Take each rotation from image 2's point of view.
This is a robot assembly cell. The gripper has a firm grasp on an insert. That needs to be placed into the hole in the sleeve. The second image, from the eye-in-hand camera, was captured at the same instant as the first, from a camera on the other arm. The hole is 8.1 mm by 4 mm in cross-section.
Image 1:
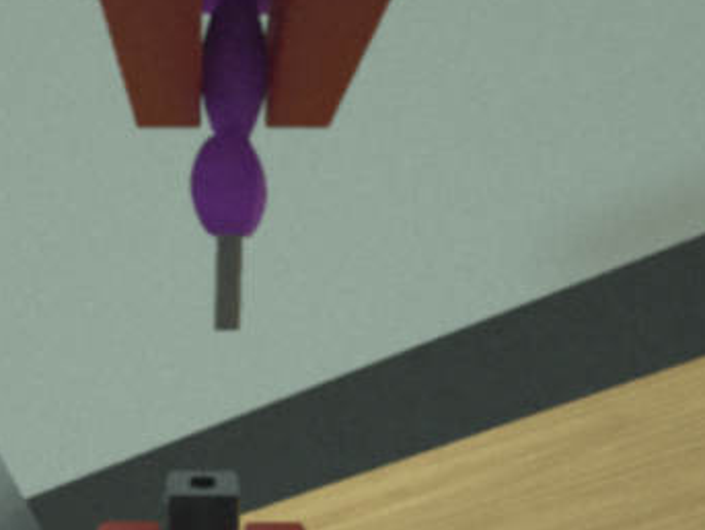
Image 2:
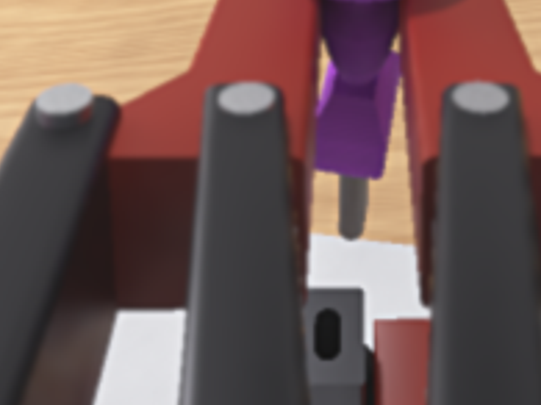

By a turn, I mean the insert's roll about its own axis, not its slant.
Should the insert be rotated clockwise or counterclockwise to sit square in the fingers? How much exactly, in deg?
9.2 degrees counterclockwise
